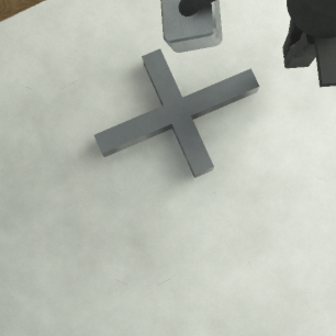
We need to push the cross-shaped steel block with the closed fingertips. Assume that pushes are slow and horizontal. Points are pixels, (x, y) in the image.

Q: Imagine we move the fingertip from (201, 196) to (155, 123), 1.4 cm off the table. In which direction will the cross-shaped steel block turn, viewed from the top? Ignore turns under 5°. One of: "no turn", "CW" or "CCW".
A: CW
